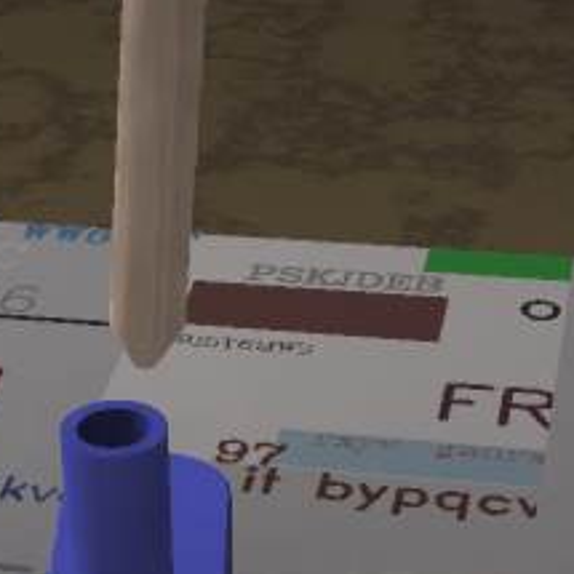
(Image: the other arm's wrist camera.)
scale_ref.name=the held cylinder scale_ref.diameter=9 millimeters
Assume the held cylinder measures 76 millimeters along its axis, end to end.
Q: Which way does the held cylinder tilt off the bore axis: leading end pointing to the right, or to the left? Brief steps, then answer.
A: Leading end at (144, 363)
30 mm back along its center line: (157, 124)
If it were straight, that would be at (134, 125)
The difference has a component of 23.1 px to the right
At about 9.02 px/mm, that's 23.1 / 9.02 = 2.6 mm
Its rear end leans asin(2.6 / 30) = 5° that way, so its leading end points to the left
Answer: Left
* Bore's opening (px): (113, 427)
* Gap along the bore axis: 9.3 mm
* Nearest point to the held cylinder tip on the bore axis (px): (110, 361)
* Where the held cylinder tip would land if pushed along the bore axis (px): (147, 430)
